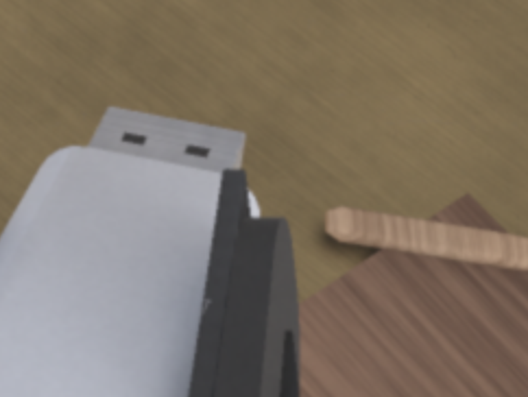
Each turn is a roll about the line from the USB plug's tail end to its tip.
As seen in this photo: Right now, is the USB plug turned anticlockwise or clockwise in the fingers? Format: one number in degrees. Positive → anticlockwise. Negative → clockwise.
-13
